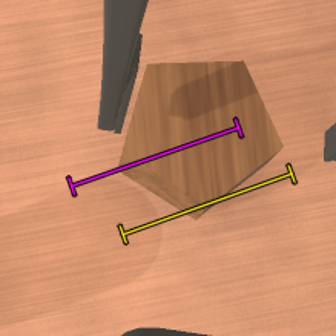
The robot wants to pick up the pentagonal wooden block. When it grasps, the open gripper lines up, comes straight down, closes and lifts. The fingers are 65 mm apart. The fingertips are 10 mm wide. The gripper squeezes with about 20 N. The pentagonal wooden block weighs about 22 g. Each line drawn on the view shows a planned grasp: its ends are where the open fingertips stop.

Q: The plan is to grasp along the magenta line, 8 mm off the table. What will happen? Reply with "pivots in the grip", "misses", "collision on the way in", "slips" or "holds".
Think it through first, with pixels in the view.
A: Open fingertips: [71, 186] and [238, 127]
Way in: a finger hits the pentagonal wooden block at [242, 104].
Answer: collision on the way in
